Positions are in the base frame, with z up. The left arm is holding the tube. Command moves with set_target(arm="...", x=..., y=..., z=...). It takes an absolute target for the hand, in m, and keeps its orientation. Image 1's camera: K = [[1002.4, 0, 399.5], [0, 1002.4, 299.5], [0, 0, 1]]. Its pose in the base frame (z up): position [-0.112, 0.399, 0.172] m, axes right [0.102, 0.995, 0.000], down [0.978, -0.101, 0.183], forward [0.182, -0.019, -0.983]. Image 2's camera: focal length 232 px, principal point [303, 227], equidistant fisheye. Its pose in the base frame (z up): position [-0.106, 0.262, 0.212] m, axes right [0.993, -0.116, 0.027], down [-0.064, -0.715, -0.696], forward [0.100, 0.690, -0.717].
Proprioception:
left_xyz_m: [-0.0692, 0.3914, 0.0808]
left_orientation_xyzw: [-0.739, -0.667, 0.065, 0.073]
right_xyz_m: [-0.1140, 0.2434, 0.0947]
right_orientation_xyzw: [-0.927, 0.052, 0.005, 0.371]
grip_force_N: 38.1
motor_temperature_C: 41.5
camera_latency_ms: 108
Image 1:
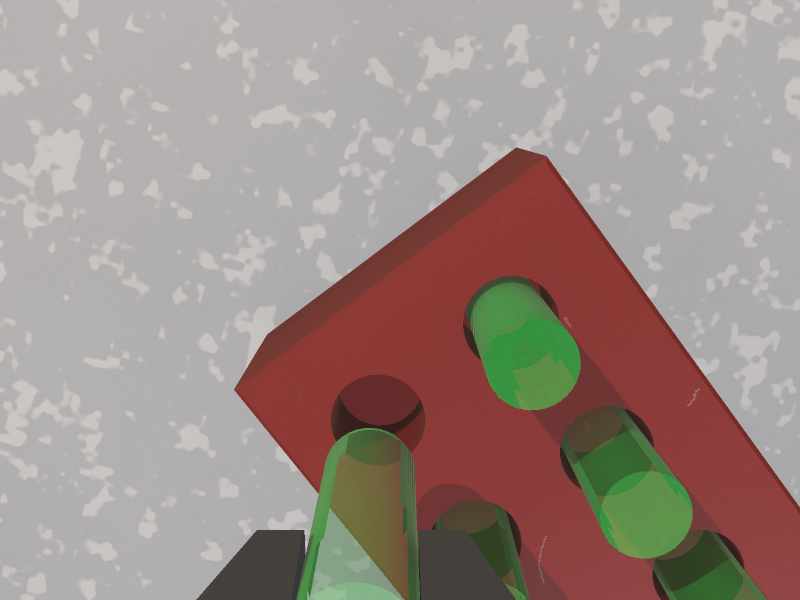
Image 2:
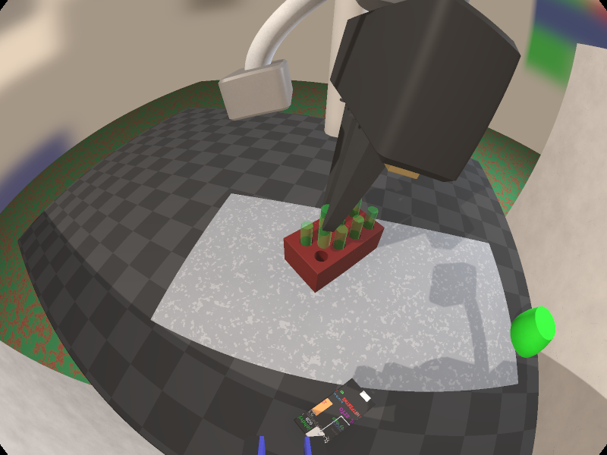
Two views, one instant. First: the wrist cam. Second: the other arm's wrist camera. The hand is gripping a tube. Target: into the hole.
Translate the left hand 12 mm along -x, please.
set_target(arm="left", x=-0.0812, y=0.3914, z=0.0808)
